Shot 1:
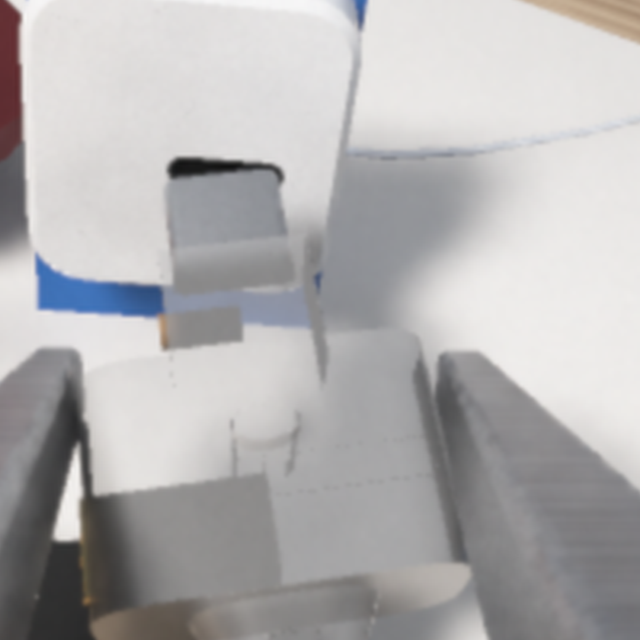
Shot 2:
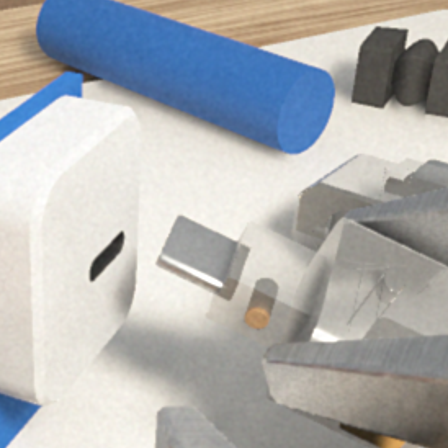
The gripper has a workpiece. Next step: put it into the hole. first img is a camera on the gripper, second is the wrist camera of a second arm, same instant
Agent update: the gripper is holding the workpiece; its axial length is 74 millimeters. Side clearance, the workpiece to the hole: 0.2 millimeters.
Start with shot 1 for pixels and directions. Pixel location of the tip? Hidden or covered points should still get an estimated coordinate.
(220, 180)
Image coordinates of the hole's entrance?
(225, 174)
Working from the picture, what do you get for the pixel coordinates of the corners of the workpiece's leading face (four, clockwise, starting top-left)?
(165, 179), (274, 168), (273, 181), (166, 193)
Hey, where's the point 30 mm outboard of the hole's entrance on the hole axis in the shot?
(221, 293)
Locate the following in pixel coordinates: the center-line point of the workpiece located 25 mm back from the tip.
(242, 332)
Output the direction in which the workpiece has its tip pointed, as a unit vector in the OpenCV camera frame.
[-0.15, -0.87, 0.47]
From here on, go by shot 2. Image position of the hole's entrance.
(107, 256)
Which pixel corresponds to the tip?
(166, 238)
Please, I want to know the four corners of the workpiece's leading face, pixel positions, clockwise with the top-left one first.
(179, 212), (159, 254), (153, 266), (173, 223)
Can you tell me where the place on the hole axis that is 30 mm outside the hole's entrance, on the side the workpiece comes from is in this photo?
(235, 286)
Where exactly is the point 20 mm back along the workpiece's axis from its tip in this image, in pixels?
(251, 279)
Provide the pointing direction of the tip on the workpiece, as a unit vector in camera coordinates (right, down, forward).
[-0.90, -0.43, 0.02]
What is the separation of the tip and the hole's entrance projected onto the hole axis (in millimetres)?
14.4
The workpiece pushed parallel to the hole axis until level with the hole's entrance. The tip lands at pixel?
(105, 224)
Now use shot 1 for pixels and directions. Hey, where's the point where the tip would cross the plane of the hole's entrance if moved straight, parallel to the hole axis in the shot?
(222, 128)
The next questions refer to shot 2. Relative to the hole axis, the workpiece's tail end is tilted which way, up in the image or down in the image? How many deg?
12° down
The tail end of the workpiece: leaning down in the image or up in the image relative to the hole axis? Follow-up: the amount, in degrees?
12° down
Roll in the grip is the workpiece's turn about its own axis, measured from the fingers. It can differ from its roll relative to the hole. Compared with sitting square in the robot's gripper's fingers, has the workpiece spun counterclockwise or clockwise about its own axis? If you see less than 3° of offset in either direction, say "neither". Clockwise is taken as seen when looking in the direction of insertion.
neither
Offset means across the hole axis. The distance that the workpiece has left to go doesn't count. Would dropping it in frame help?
Yes
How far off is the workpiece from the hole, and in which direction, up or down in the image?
6.6 mm up
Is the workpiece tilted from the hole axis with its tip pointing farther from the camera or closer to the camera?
Closer
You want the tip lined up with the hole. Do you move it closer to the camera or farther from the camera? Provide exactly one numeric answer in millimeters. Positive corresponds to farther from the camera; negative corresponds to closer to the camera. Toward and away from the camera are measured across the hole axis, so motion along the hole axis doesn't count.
5.4
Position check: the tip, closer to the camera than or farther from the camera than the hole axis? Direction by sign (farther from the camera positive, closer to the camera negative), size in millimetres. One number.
-5.4
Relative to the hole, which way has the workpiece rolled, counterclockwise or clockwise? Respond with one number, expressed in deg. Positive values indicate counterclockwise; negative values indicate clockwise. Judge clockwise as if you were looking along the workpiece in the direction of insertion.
6
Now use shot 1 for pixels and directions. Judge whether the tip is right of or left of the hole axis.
Left
